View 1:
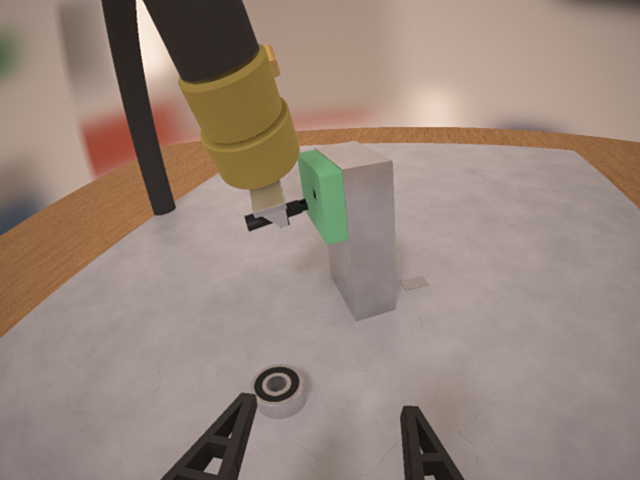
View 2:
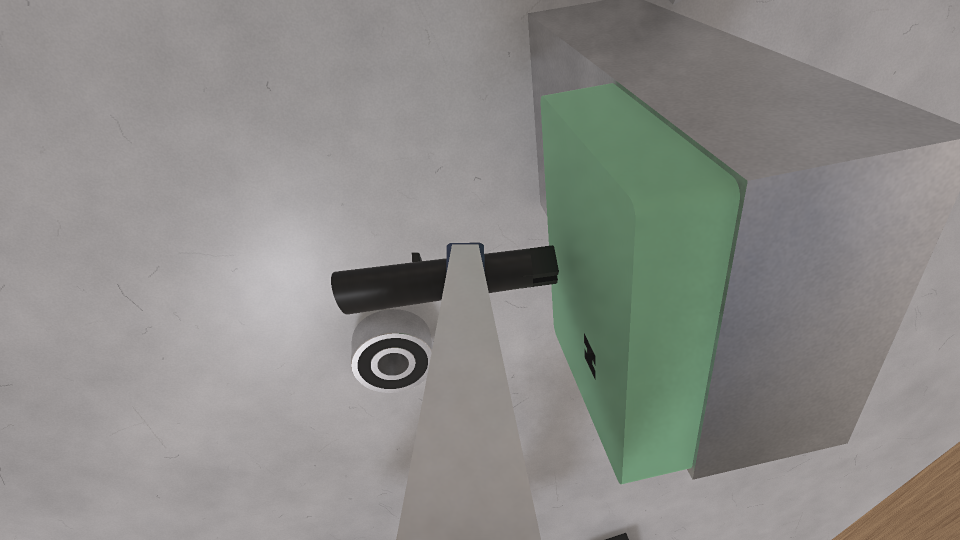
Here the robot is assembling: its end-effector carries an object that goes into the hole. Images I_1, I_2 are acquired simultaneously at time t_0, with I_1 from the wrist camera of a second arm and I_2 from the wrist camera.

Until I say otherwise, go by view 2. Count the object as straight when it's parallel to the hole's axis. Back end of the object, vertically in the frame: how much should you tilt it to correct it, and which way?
4.2°, down
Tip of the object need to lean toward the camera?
No
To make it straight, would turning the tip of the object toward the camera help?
No
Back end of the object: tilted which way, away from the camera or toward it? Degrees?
Away from the camera, 4.4°
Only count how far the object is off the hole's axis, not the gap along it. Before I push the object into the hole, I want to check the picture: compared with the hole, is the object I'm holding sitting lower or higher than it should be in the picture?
higher
